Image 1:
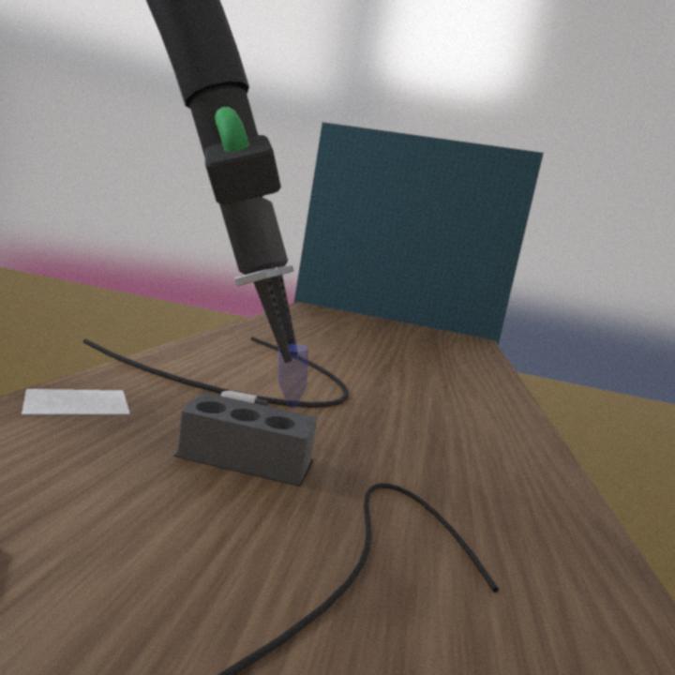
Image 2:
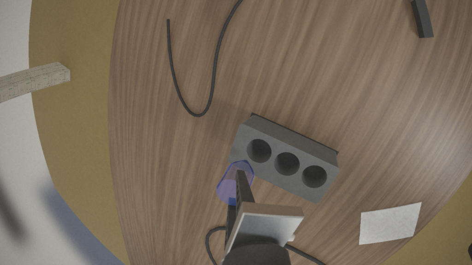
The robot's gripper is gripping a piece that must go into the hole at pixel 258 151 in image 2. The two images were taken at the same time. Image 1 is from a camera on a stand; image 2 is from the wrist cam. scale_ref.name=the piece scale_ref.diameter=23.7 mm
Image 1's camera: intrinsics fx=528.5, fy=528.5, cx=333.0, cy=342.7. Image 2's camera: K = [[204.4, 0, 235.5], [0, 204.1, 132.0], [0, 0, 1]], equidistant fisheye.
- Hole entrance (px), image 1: (280, 422)
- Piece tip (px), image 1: (292, 407)
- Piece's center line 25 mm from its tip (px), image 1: (293, 378)
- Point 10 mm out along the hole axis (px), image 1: (281, 411)
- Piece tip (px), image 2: (245, 162)
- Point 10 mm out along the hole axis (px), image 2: (255, 155)
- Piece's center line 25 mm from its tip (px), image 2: (239, 175)
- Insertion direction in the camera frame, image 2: [0.36, -0.29, 0.89]
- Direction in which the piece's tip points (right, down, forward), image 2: [0.24, -0.31, 0.92]
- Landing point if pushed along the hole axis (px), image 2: (248, 157)
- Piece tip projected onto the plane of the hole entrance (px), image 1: (291, 419)

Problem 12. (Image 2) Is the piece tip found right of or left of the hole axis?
Left

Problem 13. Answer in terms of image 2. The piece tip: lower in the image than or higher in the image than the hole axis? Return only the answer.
Lower

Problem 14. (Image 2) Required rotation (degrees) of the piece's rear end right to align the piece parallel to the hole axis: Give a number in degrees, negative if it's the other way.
-8

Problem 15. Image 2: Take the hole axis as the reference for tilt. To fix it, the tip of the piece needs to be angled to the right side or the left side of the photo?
It needs to be angled to the right side.

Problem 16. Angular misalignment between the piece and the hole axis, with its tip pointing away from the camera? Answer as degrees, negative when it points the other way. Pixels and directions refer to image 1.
0

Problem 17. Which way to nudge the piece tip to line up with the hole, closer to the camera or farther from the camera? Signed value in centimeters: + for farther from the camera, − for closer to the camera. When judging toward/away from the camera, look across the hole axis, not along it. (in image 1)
-0.98

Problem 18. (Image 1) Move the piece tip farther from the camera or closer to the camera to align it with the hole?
Closer
